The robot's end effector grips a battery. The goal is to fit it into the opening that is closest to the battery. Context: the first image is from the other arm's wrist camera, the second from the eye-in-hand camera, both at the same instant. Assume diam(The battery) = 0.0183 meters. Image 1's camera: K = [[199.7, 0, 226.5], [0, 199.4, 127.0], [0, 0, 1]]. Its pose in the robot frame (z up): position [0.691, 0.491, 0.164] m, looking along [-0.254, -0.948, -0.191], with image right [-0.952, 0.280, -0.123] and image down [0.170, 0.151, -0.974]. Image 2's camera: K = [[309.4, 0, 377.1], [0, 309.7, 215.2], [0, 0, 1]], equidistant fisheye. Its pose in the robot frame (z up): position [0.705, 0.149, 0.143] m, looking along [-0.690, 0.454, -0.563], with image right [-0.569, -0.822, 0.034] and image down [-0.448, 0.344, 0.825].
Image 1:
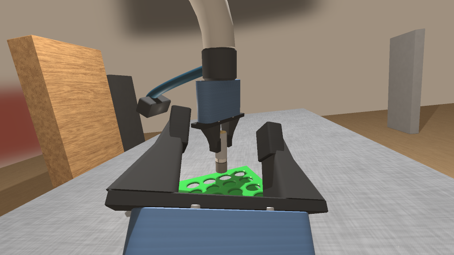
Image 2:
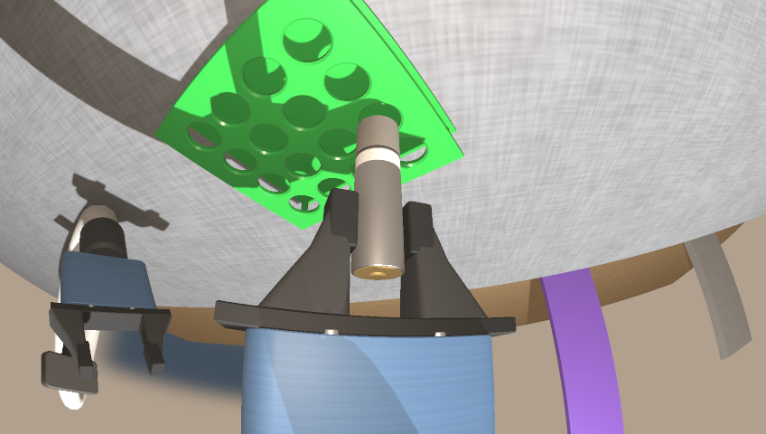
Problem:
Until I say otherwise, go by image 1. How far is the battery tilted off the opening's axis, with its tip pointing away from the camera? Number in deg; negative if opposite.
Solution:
5

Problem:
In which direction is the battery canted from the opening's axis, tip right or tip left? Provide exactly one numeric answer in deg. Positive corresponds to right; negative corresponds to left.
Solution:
-6

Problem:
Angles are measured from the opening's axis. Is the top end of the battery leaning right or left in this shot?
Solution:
Right.

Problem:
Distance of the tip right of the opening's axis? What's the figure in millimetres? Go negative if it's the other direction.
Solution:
-5

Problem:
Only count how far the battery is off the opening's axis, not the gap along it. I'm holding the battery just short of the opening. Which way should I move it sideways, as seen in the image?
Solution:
Right.
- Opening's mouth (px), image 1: (225, 176)
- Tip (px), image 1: (221, 170)
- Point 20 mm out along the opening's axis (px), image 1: (223, 165)
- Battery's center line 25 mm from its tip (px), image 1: (221, 156)
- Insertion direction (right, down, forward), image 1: [0.12, 0.97, 0.19]
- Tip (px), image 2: (377, 129)
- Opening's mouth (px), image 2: (380, 121)
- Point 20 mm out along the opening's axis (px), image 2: (382, 149)
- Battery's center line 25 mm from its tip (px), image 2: (377, 175)
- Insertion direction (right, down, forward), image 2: [-0.03, -0.83, 0.56]
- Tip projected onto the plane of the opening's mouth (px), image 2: (376, 114)
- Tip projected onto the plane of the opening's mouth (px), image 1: (222, 177)

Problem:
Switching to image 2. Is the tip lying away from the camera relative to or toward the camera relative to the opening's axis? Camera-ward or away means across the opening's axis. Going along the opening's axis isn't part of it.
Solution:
Toward
